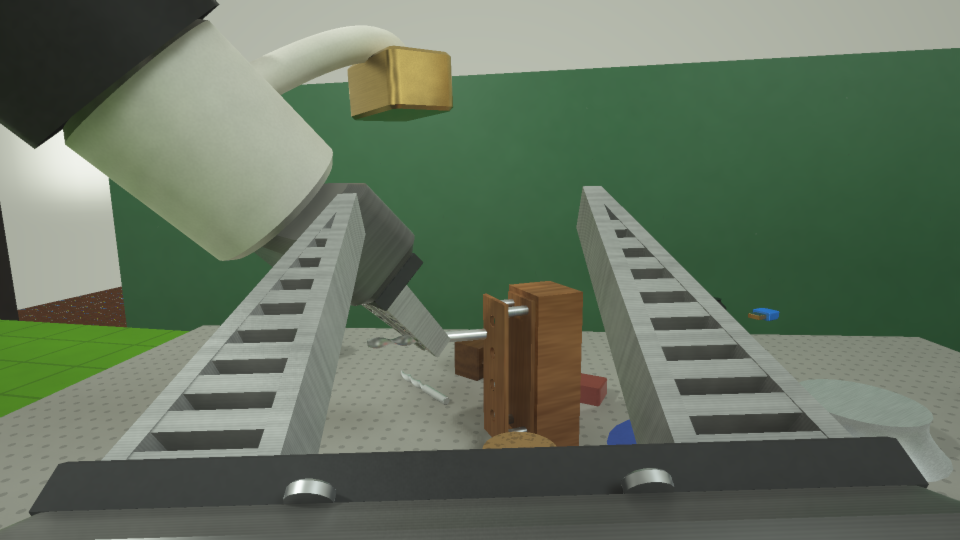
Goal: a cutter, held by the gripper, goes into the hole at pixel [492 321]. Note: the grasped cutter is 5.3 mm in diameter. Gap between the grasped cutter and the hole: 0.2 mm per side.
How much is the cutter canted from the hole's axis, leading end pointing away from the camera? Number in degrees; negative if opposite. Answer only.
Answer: -1.7
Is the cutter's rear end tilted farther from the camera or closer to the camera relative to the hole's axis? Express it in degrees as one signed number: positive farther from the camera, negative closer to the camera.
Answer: 1.7
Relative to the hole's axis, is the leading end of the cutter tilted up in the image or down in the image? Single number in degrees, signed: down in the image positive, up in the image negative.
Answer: 2.7
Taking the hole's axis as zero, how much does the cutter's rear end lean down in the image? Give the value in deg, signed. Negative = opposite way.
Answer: -2.7
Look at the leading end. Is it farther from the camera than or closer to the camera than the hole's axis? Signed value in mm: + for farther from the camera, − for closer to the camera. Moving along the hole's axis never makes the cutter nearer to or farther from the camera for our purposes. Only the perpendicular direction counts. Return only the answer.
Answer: 1.4
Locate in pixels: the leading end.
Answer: (485, 333)
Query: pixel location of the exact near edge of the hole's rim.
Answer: (494, 320)
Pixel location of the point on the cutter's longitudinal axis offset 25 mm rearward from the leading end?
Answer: (438, 337)
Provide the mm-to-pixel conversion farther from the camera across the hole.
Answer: 0.8
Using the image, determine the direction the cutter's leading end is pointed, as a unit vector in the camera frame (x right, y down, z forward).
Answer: [0.94, -0.03, 0.34]
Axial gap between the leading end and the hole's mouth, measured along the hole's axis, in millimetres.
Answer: 4.0 mm
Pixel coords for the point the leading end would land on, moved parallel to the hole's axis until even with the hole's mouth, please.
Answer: (492, 332)
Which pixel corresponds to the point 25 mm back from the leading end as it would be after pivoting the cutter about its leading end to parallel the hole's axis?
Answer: (438, 340)
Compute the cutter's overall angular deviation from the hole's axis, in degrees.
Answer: 3.2
